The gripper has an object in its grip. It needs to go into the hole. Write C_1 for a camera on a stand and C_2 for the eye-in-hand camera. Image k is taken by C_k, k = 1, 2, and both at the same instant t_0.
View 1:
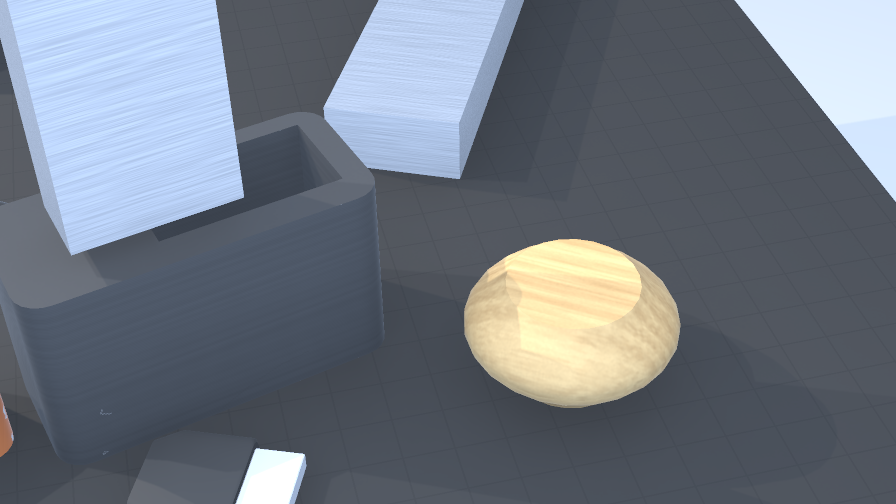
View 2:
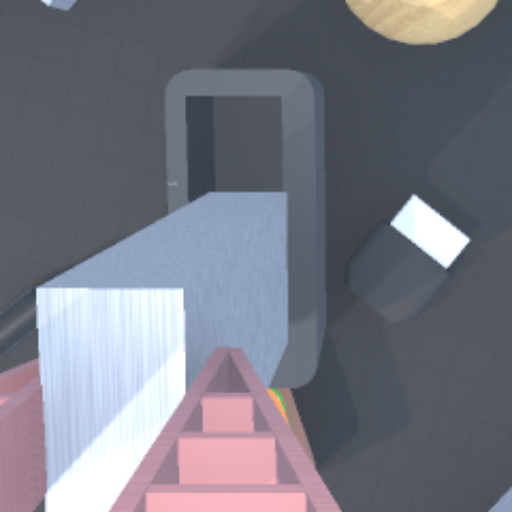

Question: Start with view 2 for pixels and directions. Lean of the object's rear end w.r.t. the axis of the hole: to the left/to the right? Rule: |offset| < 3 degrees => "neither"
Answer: neither
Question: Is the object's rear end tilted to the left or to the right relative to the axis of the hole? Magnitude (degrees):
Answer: Left, 1 degree
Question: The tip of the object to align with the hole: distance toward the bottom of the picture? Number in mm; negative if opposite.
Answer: -22.2
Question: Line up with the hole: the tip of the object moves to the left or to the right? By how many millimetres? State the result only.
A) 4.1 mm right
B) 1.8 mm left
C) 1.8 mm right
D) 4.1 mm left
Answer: D
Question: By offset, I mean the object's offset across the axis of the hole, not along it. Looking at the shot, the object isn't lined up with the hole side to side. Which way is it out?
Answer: Right
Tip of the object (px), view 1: [144, 201]
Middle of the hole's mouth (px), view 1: [231, 180]
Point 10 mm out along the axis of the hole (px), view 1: [226, 145]
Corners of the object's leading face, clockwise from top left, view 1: [44, 206], [211, 153], [244, 197], [71, 255]
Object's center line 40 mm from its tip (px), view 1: [113, 47]
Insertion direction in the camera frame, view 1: [0.02, 0.76, 0.65]
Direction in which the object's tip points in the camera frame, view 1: [0.02, 0.77, 0.64]
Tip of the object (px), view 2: [249, 267]
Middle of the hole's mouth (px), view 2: [235, 182]
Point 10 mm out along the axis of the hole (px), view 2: [230, 185]
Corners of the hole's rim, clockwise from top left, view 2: [185, 95], [281, 95], [284, 266], [190, 266]
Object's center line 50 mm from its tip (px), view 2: [219, 304]
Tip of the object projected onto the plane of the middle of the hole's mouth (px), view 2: [252, 264]
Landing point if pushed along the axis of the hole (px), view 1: [147, 219]
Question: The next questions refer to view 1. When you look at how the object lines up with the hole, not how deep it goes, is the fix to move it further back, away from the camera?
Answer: Yes
